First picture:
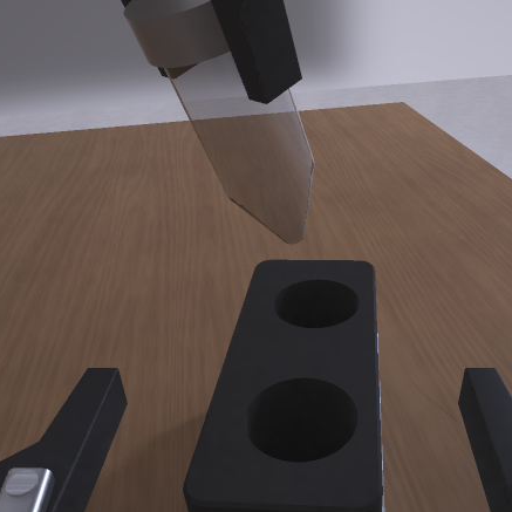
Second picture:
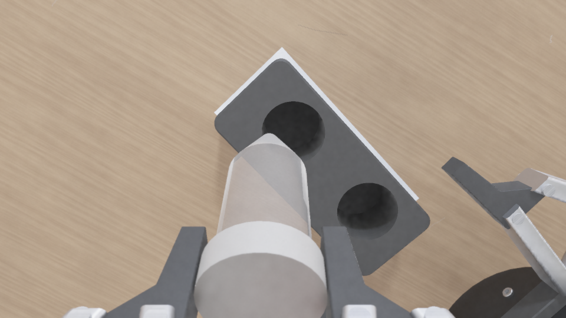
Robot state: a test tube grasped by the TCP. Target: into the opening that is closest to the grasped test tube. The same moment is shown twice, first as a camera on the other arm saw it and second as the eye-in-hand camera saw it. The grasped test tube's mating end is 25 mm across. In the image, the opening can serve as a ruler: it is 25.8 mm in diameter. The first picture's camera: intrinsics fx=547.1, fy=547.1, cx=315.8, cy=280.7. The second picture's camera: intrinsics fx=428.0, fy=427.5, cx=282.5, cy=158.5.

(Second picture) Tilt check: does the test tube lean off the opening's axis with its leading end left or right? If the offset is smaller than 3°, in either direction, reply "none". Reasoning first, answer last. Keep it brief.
Leading end at [269, 140]
50 mm back along its center line: [264, 237]
If it were straight, that would be at [262, 180]
The difference has a component of 0.5 px right
At about 3.9 px/mm, that's 0.5 / 3.9 = 0.1 mm
Its tail end leans asin(0.1 / 50) = 0° that way
Final answer: none

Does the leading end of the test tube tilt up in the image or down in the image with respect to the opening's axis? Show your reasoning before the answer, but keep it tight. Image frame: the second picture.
Leading end at [269, 140]
50 mm back along its center line: [264, 237]
If it were straight, that would be at [262, 180]
The difference has a component of 61.0 px down in the image
At about 3.68 px/mm, that's 61.0 / 3.68 = 16.6 mm
Its tail end leans asin(16.6 / 50) = 19° that way, so its leading end points up in the image
Final answer: up
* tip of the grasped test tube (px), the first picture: [294, 236]
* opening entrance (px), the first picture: [316, 302]
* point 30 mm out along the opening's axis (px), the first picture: [312, 210]
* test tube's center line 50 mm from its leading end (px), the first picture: [229, 77]
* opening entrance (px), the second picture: [293, 133]
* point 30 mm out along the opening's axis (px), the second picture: [295, 149]
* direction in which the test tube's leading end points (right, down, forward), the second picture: [0.00, -0.55, 0.84]
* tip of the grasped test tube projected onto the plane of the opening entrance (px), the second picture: [270, 131]
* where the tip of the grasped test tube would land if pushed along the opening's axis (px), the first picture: [297, 290]

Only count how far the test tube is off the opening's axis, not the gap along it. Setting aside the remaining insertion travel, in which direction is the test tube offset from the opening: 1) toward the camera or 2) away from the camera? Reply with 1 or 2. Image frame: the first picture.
2
